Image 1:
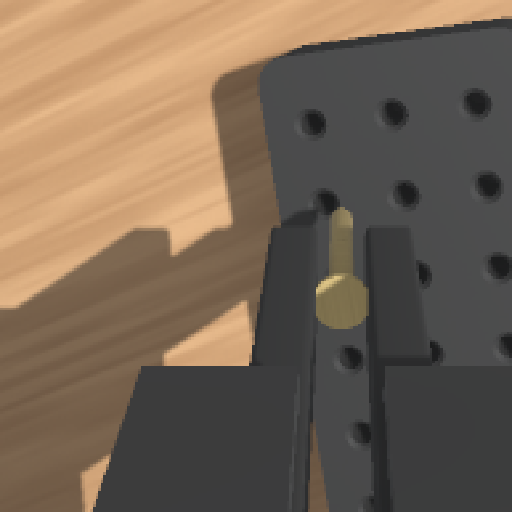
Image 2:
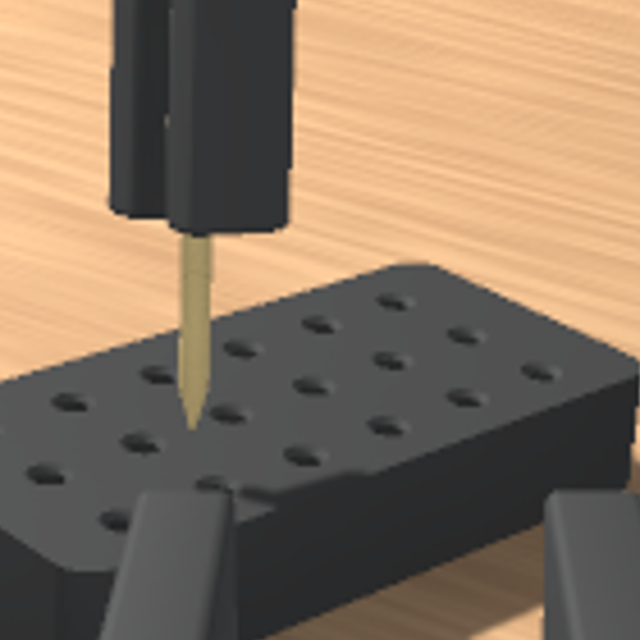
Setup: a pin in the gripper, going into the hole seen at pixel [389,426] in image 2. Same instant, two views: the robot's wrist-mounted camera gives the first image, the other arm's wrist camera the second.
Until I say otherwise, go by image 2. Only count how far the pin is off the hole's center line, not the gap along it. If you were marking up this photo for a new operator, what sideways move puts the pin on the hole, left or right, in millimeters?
Right, 25.5 mm

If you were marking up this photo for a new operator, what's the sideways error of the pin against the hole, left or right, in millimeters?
Left, 25.5 mm

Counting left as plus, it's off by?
25.5 mm

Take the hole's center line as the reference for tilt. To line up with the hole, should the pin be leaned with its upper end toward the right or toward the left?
Its upper end should be leaned toward the right.

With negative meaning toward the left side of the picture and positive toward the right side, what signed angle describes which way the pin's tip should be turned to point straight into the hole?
-2°

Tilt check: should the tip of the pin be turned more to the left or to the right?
left

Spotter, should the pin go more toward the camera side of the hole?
No

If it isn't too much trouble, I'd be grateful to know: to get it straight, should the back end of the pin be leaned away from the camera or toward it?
Toward

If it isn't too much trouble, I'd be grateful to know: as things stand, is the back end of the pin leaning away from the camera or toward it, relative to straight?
Away
